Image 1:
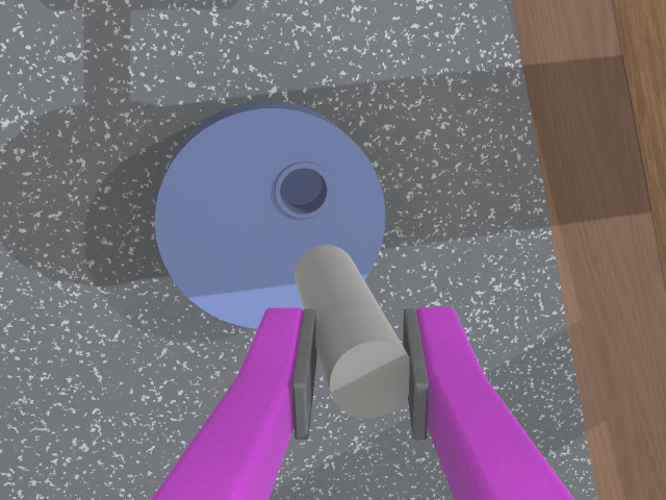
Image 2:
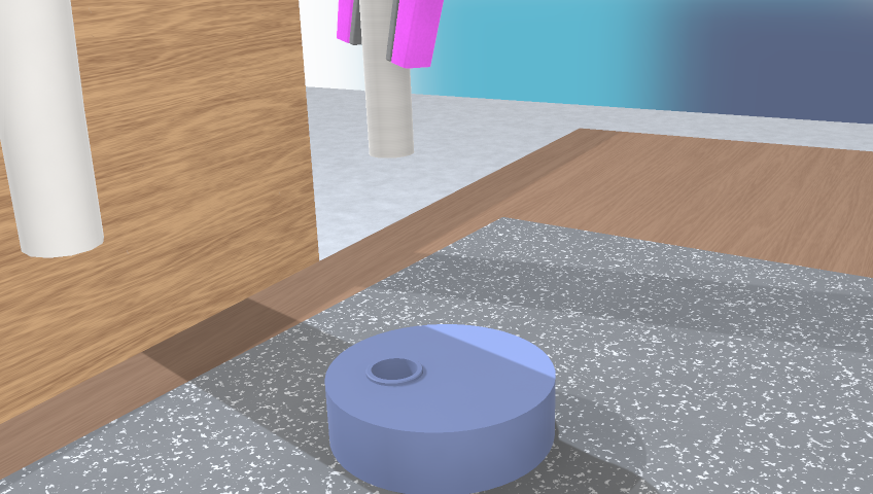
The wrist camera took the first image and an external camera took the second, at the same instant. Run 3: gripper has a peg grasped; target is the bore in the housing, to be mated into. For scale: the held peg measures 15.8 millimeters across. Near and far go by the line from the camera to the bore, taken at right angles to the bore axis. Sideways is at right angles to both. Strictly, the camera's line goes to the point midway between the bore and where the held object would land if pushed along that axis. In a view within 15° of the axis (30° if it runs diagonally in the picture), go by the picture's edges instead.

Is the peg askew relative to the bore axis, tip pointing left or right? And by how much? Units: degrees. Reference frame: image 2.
0.4 degrees right

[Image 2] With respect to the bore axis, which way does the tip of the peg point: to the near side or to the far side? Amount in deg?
0.6 degrees to the near side

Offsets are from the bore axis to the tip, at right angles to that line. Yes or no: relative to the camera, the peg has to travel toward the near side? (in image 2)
No
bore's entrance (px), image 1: (303, 191)
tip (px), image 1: (325, 274)
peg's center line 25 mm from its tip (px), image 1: (343, 314)
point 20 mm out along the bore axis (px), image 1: (310, 205)
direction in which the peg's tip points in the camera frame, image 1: [-0.18, -0.31, 0.93]
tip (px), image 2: (391, 153)
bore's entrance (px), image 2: (394, 368)
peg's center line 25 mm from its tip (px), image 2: (387, 81)
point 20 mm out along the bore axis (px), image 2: (392, 321)
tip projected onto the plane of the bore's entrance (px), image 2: (402, 372)
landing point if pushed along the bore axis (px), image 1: (291, 192)
